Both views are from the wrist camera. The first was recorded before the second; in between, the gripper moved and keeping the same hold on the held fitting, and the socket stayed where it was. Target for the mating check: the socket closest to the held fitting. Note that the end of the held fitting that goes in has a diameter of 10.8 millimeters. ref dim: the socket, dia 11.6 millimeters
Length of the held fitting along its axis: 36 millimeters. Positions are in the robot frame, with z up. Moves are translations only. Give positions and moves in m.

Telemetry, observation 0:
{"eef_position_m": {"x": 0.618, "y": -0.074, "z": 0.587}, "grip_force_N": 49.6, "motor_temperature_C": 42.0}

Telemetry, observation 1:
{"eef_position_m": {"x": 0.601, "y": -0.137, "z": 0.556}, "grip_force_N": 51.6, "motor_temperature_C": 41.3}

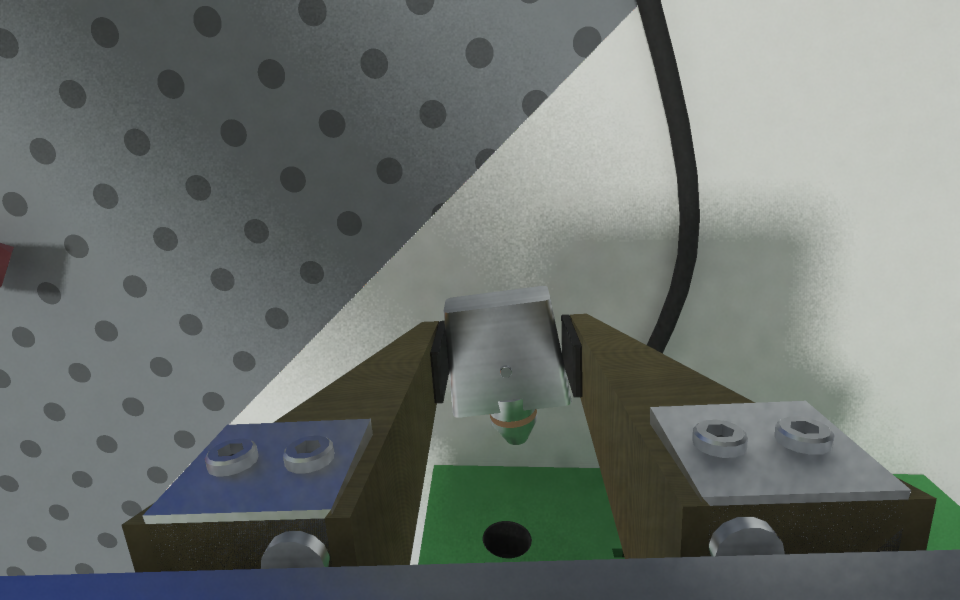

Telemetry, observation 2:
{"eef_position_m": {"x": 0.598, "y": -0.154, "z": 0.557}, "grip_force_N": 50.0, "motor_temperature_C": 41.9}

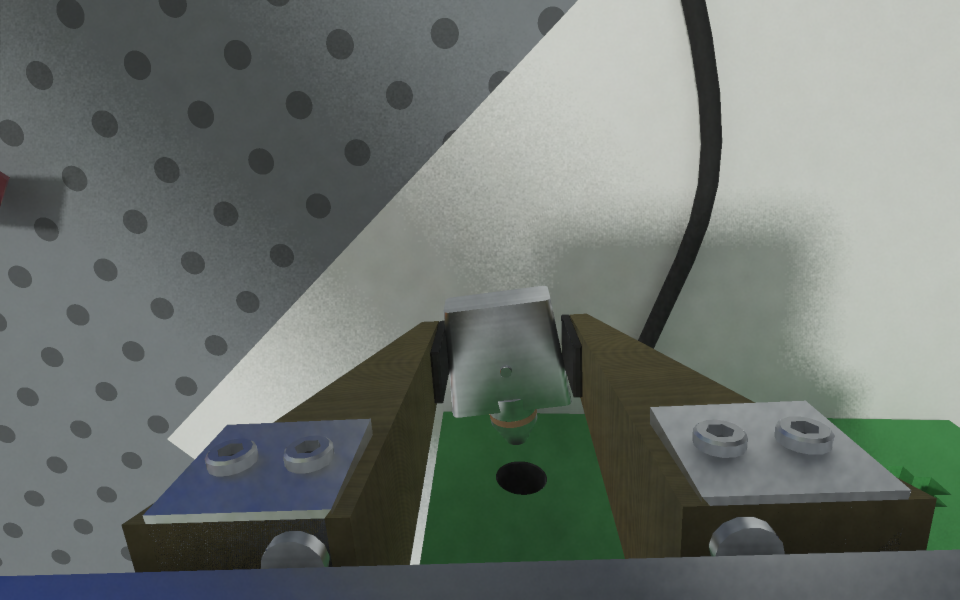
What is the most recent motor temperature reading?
41.9 C

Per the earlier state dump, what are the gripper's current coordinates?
{"x": 0.598, "y": -0.154, "z": 0.557}

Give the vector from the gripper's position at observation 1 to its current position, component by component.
{"x": -0.003, "y": -0.017, "z": 0.001}

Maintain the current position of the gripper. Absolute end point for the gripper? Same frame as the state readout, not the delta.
{"x": 0.598, "y": -0.154, "z": 0.557}
